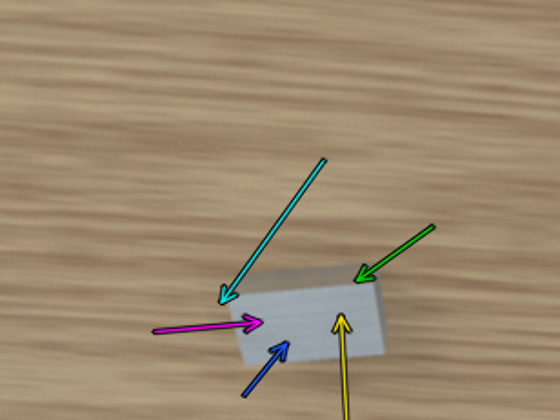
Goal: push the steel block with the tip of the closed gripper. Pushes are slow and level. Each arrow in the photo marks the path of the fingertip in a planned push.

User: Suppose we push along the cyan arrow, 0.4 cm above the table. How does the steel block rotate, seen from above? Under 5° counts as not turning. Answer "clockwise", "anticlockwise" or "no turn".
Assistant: anticlockwise

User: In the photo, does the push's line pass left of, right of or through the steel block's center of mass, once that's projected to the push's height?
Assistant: Left of it

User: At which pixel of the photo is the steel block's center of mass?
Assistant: [310, 313]
